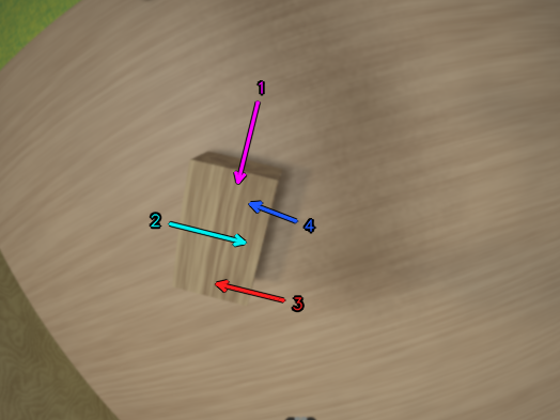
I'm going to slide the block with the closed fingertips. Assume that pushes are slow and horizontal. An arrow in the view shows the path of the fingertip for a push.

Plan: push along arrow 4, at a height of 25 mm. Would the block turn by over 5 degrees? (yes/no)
yes

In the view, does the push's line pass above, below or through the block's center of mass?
Above it

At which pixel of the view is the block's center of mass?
(225, 227)

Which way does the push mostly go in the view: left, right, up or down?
left

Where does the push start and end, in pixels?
From (295, 221) to (251, 204)
